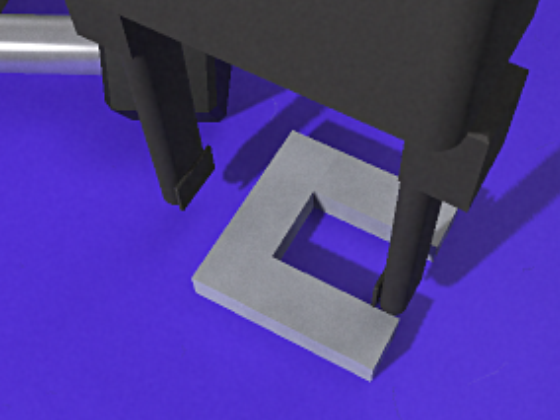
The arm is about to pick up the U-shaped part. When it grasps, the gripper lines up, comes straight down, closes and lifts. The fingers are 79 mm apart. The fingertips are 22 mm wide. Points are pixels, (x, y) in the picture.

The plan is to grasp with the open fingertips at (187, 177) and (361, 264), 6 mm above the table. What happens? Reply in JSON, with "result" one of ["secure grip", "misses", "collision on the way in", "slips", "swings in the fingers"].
{"result": "secure grip"}
